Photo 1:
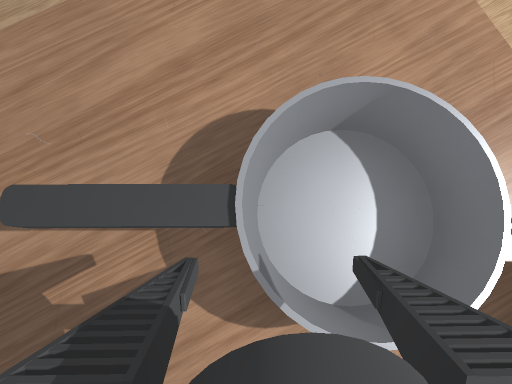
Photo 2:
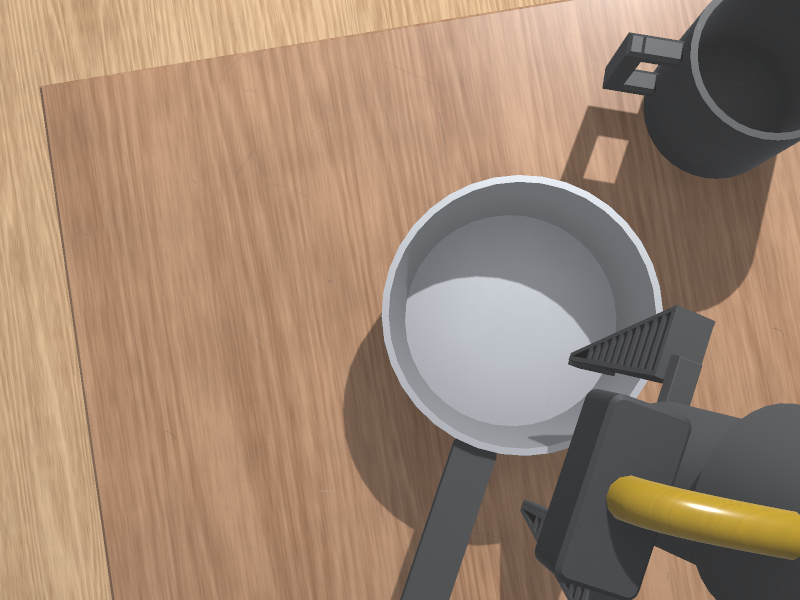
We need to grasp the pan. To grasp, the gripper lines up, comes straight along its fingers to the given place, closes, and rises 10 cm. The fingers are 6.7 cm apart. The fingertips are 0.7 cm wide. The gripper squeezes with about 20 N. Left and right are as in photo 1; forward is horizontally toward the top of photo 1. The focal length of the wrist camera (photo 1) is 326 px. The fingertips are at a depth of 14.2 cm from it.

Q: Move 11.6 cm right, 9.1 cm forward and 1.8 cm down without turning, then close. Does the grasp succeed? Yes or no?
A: No
